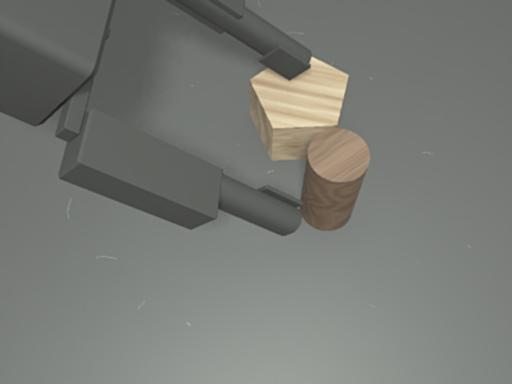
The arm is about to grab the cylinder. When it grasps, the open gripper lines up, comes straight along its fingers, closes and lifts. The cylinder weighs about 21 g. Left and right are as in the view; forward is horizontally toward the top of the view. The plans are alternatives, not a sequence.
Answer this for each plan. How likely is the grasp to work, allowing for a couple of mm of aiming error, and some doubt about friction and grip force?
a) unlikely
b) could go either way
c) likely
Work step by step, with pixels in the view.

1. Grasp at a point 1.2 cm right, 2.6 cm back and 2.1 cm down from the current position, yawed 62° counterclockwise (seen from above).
Open fingertips: (256, 169) and (387, 242)
Their height above the table: 2.6 cm
Way in: clear.
The fingers overlap it by 0.8 cm from their tips.
They meet a corner or a slope.
That's too steep for friction to hold.
Answer: a

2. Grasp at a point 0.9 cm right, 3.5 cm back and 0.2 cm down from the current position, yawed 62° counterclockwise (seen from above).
Open fingertips: (250, 166) and (390, 245)
Their height above the table: 4.5 cm
Way in: clear.
Between the pads: nothing. They close 0.4 cm short of it.
Answer: a

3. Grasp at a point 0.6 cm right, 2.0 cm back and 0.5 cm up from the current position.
Open fingertips: (307, 243) and (315, 102)
Their height above the table: 5.2 cm
Way in: clear.
The fingers overlap it by 0.4 cm from their tips.
They meet a corner or a slope.
That's too steep for friction to hold.
Answer: a
